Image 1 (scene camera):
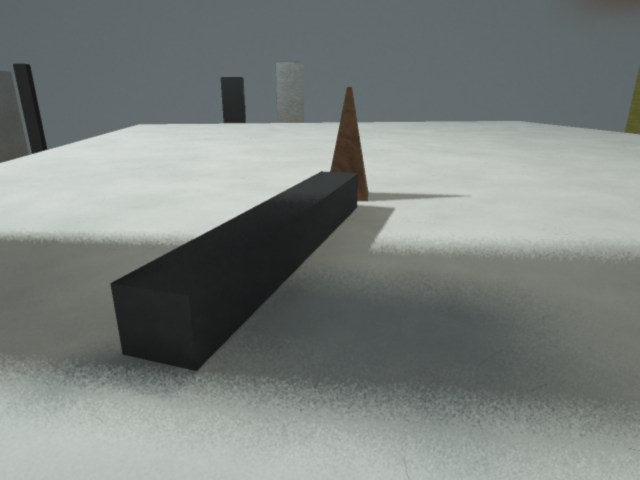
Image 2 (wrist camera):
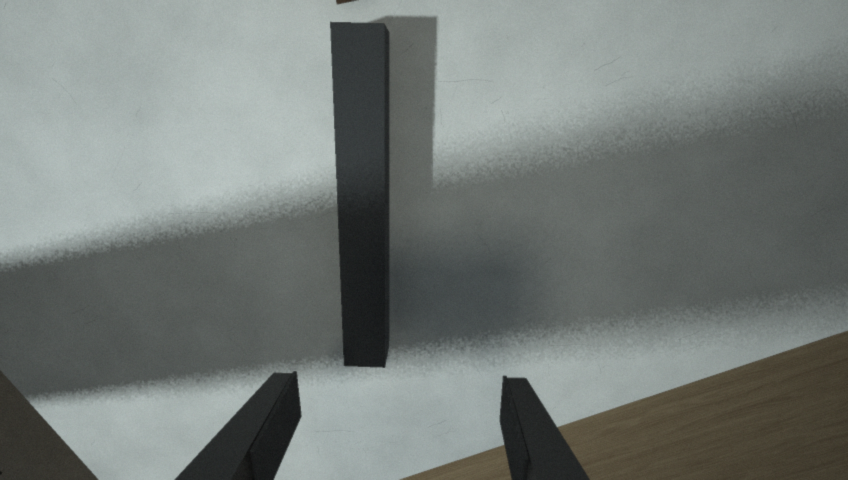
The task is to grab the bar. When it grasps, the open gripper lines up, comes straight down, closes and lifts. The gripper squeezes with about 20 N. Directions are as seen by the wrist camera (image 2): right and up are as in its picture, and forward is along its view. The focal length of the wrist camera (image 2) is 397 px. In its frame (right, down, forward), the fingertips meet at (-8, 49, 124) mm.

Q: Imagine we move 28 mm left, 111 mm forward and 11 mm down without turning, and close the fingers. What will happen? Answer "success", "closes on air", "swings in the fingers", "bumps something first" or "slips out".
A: success

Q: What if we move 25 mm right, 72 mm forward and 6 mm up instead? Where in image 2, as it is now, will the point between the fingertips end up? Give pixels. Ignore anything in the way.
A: (458, 326)
